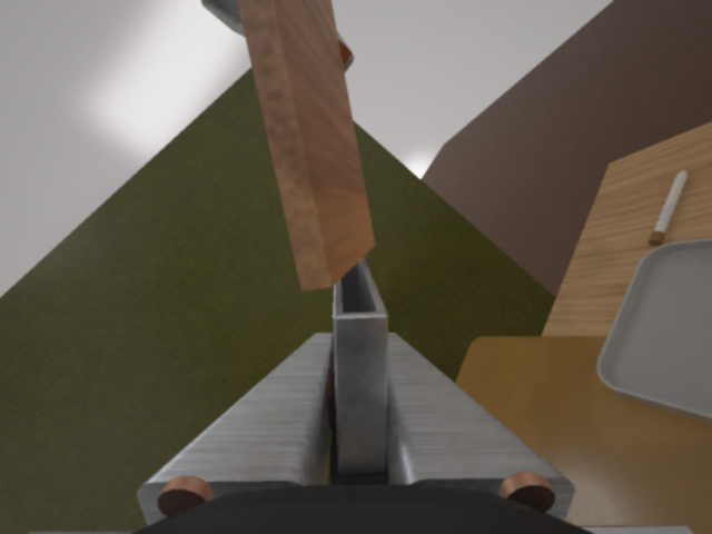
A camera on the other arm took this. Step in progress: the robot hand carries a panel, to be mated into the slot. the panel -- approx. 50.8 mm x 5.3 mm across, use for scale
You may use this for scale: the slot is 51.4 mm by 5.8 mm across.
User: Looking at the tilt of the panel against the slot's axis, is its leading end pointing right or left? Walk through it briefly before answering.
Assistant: Leading end at x=350, y=261
50 mm back along its center line: x=307, y=38
If it were straight, that would be at x=346, y=25
The difference has a component of 40.3 px left
At about 4.72 px/mm, that's 40.3 / 4.72 = 8.5 mm
Its rear end leans asin(8.5 / 50) = 10° that way, so its leading end points right
Answer: Right
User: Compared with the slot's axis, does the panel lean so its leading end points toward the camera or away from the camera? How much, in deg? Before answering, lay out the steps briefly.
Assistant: If it were straight, the panel would be seen about 78° from end-on
It's seen about 82° from end-on
Its rear end leans 82 - 78 = 4° away from the camera, so its leading end points toward the camera
Answer: Toward, 4°
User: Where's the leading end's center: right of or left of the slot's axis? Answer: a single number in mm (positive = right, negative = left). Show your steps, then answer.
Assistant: Leading end at x=350, y=261, slot at x=353, y=273
Gap along the axis ≈ 3.4 mm
Pushed straight in, it lands at x=350, y=274
Its miss has a component of 2.2 px left
Scale that way ≈ 4.04 px/mm
Offset = 2.2 / 4.04 = 0.5 mm
Answer: -0.5
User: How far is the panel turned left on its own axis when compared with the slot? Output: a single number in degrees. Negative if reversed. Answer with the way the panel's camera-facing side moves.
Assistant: 15
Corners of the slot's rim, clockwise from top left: x=340, y=254, x=358, y=253, x=377, y=311, x=342, y=312
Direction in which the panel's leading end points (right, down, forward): [0.19, 0.97, 0.15]
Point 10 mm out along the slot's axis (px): x=352, y=233
